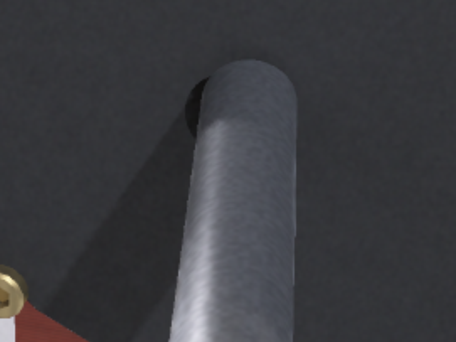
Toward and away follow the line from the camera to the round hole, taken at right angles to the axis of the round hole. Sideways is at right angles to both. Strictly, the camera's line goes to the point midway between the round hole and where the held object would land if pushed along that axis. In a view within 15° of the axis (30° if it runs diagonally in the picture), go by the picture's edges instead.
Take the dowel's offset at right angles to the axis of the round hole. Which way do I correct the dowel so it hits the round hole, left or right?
left
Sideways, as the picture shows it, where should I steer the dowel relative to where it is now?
Further left
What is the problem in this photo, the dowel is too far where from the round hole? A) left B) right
B
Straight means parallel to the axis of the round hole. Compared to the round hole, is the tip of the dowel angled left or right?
Left.
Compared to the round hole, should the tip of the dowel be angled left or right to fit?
Right.
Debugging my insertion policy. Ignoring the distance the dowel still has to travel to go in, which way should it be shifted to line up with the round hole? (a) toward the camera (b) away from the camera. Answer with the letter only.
b
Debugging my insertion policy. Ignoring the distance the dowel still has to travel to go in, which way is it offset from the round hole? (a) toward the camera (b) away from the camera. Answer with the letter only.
a
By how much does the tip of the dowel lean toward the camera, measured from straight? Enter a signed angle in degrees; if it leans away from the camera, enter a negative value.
-5°
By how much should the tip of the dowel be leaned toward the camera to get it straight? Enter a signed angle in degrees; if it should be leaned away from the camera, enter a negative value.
5°
